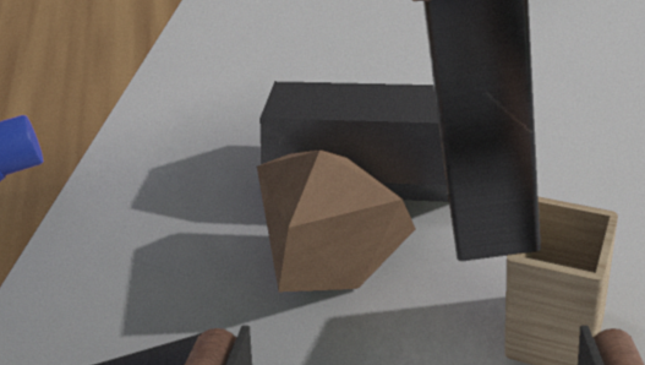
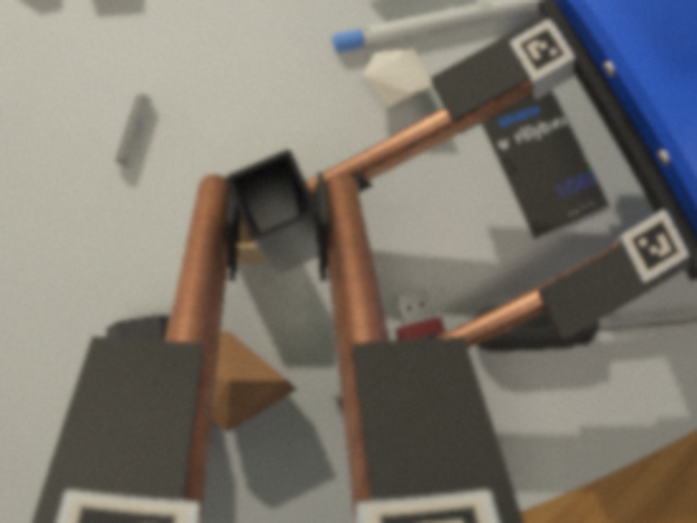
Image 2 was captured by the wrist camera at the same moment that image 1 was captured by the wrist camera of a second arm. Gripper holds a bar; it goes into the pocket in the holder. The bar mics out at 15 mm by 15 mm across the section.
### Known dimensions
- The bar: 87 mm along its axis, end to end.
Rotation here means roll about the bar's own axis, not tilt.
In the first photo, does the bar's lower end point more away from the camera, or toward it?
away
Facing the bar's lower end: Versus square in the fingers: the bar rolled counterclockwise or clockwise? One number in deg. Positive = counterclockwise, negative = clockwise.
-24
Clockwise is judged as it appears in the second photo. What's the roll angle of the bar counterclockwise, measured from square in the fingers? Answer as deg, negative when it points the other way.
24
